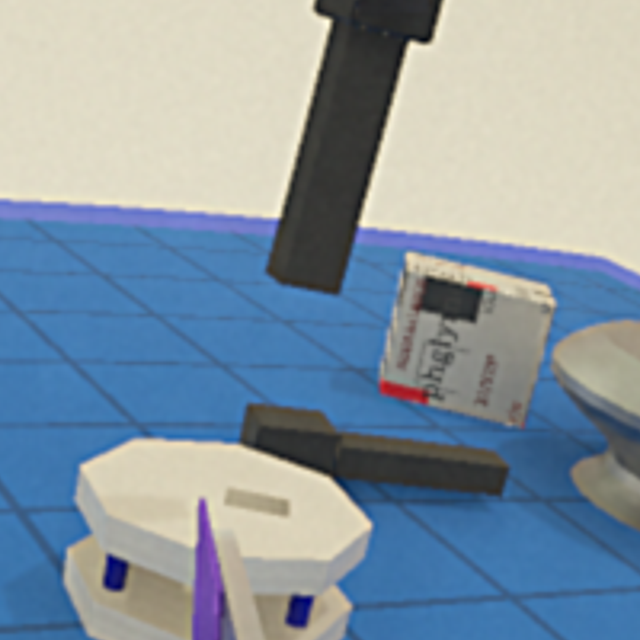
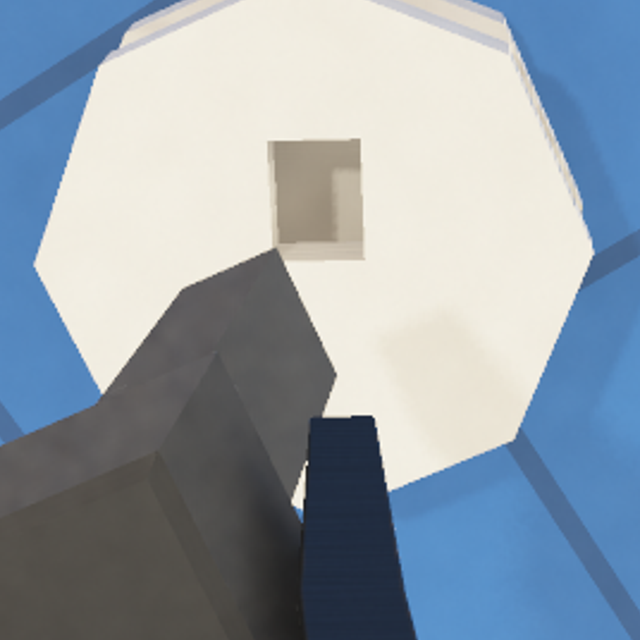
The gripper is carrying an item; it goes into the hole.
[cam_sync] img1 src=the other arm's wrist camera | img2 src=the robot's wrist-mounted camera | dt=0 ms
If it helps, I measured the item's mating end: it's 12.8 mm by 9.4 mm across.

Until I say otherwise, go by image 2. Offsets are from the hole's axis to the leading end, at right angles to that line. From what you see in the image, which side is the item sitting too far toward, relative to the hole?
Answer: The left
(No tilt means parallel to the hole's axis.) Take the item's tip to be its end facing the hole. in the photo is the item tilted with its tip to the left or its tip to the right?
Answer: right
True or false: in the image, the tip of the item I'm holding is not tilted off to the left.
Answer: True
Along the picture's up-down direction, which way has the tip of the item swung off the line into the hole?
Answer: Downward
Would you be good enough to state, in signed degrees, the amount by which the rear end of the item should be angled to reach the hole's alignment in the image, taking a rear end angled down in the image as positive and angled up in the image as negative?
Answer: +4°
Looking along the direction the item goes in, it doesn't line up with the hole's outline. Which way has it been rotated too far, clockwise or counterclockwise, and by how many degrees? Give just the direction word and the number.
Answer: counterclockwise 23
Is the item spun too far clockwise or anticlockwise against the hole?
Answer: anticlockwise
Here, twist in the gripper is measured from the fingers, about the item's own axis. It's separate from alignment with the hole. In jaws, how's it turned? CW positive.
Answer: -23°
